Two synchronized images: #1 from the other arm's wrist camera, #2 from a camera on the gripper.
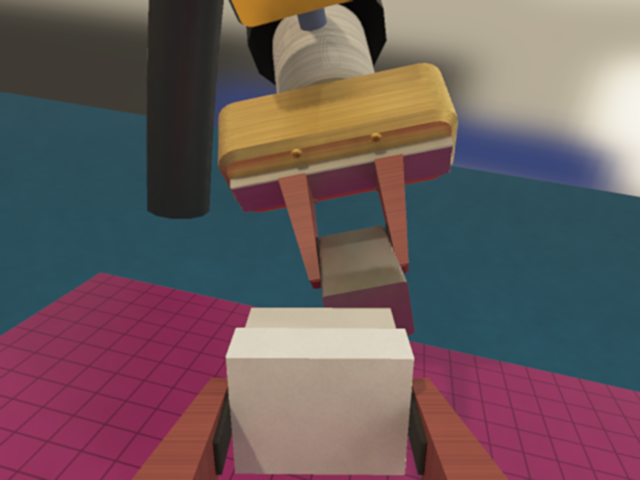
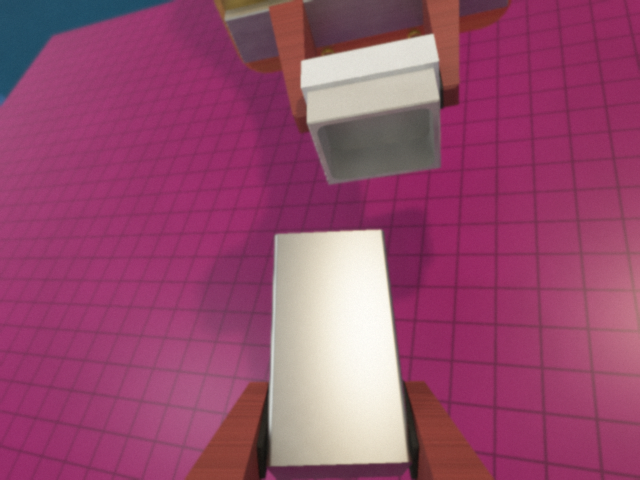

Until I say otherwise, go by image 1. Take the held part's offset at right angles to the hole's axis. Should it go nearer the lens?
Yes

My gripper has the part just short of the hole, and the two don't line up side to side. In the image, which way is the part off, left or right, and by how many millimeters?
Right, 14.7 mm

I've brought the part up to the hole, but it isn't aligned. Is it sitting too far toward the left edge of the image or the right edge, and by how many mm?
The right edge, 14.7 mm

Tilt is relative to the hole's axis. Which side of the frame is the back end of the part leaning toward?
Left

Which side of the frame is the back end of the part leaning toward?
Left

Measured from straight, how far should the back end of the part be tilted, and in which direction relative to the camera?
2°, away from the camera

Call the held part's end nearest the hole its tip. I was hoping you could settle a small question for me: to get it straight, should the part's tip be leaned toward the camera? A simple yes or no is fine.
Yes

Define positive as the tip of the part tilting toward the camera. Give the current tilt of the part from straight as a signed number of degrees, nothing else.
-2
